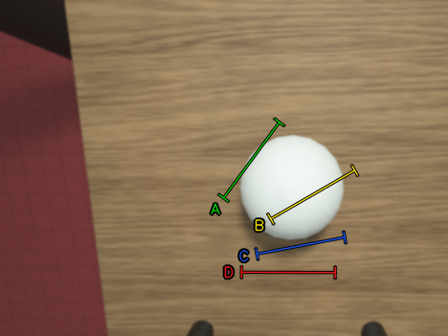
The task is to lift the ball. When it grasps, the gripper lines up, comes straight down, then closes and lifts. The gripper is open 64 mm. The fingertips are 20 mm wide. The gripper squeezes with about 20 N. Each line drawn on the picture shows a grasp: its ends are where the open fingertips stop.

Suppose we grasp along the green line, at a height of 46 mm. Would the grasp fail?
Yes.
